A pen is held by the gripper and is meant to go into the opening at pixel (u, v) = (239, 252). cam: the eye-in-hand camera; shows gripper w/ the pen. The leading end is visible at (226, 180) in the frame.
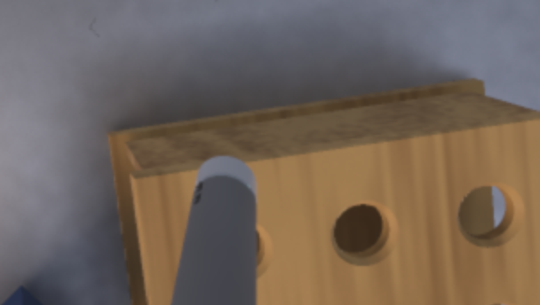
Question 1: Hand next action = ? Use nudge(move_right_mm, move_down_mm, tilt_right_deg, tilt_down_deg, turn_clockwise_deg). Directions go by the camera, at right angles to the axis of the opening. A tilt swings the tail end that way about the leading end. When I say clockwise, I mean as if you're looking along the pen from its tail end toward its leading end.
nudge(7.8, 19.7, 21, -6, 0)
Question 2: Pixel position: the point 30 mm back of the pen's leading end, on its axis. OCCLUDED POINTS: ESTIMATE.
(216, 276)
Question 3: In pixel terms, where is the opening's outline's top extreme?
(240, 225)
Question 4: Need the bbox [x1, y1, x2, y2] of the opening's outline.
[211, 225, 267, 279]
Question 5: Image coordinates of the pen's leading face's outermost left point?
(202, 176)
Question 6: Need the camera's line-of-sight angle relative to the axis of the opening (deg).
31.6 degrees
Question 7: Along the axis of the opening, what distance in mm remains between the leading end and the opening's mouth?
13.4 mm
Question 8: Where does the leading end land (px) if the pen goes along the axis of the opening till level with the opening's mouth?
(203, 156)
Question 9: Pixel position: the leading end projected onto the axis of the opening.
(266, 286)
